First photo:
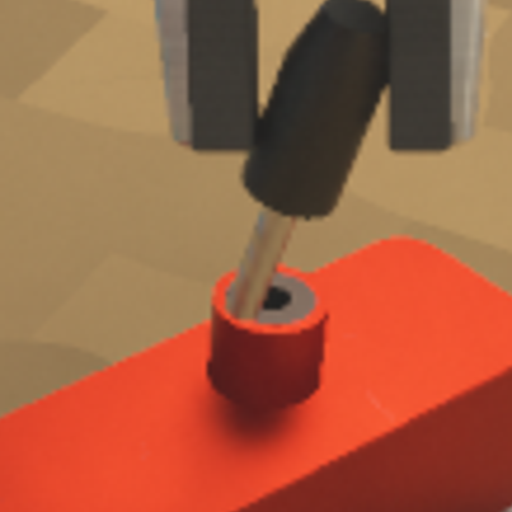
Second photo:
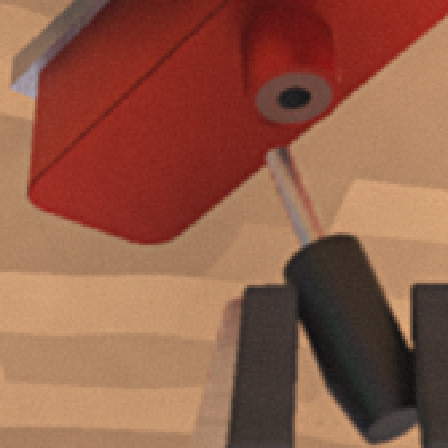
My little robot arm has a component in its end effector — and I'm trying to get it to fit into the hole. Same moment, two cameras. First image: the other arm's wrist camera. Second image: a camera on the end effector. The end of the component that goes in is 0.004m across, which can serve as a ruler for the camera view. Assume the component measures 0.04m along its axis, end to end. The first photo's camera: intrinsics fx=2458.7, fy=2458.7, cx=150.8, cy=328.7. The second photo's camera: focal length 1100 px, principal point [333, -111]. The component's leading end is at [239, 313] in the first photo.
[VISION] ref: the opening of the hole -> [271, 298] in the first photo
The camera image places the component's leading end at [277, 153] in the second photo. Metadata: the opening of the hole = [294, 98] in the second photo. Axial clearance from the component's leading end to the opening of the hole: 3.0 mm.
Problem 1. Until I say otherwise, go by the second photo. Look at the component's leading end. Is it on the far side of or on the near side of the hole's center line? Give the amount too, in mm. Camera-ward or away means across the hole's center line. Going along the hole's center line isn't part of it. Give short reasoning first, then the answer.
The second photo: tip at [277, 153], hole at [294, 98]
The first photo: tip at [239, 313], hole at [271, 298]
Let g be the gap along the axis, d the offset away from the second photo's camera, and s the offset to the right in the second photo
s ≈ -3.3 mm
In the second photo it looks 7.2 mm out along the axis: 0.77 g + 0.64 d + 0.01 s = 7.2
In the first photo it looks -2.1 mm out along the axis: 0.81 g - 0.58 d = -2.1
Solving: g = 3.0 mm, d = 7.7 mm
So: 7.7 mm to the far side
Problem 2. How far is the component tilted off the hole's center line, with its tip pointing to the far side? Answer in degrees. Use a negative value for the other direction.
-1
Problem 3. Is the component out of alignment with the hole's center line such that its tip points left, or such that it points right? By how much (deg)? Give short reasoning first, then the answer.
Tip at [277, 153]
30 mm back along its center line: [358, 344]
If it were straight, that would be at [300, 358]
The difference has a component of 58.9 px right
At about 8.4 px/mm, that's 58.9 / 8.4 = 7.0 mm
Its tail end leans asin(7.0 / 30) = 13° that way, so its tip points left
So: 13° left
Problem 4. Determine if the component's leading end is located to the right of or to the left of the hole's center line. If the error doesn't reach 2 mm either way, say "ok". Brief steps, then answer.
Tip at [277, 153], hole at [294, 98]
Gap along the axis ≈ 3.0 mm
Pushed straight in, it lands at [275, 136]
Its miss has a component of 23.7 px left
Scale that way ≈ 7.19 px/mm
Offset = 23.7 / 7.19 = 3.3 mm
So: left
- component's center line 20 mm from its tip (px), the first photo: [295, 172]
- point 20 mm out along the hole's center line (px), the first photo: [284, 150]
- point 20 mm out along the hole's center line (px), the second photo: [311, 223]
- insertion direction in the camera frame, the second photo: [-0.13, -0.63, 0.77]
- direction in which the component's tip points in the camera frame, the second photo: [-0.36, -0.59, 0.72]
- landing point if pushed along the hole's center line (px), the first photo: [238, 335]
